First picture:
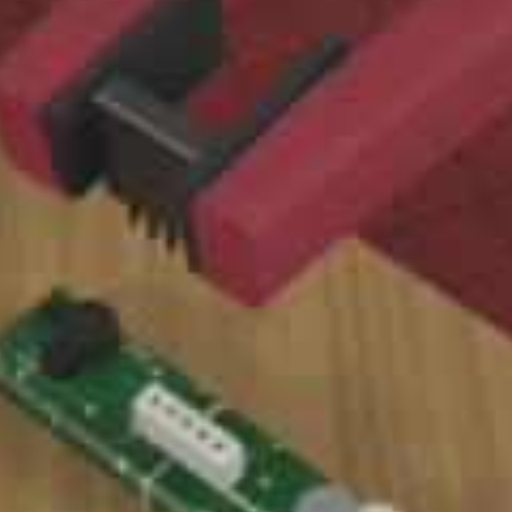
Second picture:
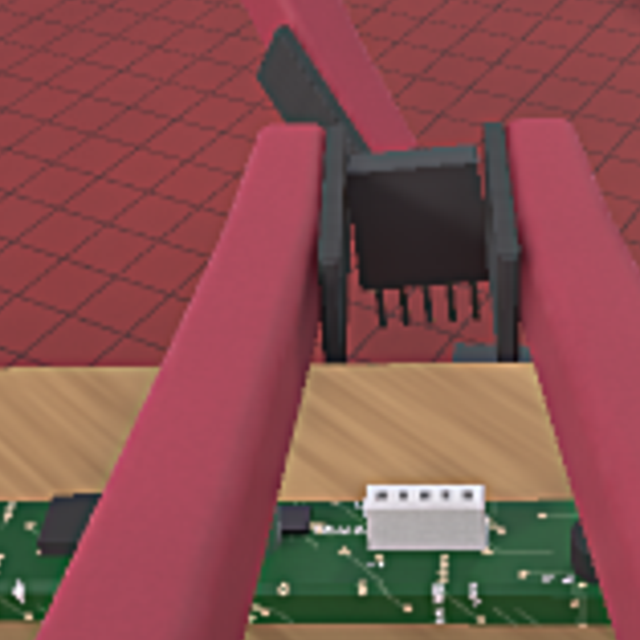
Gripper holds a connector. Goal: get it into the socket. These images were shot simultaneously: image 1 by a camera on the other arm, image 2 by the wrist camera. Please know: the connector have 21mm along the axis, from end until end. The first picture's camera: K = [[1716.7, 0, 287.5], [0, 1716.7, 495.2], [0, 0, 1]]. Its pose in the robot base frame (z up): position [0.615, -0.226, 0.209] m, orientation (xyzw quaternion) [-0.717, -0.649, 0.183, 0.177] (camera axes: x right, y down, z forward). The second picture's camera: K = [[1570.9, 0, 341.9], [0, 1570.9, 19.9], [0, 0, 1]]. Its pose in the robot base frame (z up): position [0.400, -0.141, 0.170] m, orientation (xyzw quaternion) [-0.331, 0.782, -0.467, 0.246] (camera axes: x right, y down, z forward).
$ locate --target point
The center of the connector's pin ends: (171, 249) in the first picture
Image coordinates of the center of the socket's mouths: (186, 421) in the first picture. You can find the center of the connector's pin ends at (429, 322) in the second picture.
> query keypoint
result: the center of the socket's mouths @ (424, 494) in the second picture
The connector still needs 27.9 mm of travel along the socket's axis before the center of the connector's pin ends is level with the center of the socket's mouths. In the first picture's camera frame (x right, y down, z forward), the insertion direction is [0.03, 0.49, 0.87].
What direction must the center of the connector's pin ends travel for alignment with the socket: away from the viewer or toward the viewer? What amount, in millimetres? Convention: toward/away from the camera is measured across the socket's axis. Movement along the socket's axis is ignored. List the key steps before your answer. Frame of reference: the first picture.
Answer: The first picture: bottom at (171, 249), socket at (186, 421)
The second picture: bottom at (429, 322), socket at (424, 494)
Let g be the gap along the axis, d the offset away from the first picture's camera, and s the offset to the right in the first picture
s ≈ 1.3 mm
In the first picture it looks 18.2 mm out along the axis: 0.54 g + 0.84 d - 0.01 s = 18.2
In the second picture it looks 17.8 mm out along the axis: 0.73 g - 0.48 d - 0.48 s = 17.8
Solving: g = 27.8 mm, d = 3.8 mm
Final answer: Toward, 3.8 mm

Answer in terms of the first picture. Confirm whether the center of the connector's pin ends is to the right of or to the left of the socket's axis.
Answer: Right

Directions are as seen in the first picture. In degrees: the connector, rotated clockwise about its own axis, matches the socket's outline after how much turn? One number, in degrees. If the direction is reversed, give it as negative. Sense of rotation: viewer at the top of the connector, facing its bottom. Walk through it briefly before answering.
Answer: Across its bottom, its midline runs from (132, 223) to (212, 275)
Matched to the socket, that would run from (133, 221) to (210, 276)
So it's rolled about 3° anticlockwise
Final answer: 3
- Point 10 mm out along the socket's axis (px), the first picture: (179, 375)
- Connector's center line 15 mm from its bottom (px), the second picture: (416, 206)
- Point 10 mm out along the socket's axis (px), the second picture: (420, 428)
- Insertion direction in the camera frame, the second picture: [0.08, 0.89, 0.44]
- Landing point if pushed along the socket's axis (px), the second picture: (441, 515)
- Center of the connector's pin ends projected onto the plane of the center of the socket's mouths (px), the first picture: (193, 393)

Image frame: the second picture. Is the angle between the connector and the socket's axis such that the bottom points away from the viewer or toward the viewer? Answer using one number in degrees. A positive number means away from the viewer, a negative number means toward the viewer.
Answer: 0

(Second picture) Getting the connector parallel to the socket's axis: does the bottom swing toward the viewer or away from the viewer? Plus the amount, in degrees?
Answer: 0 degrees
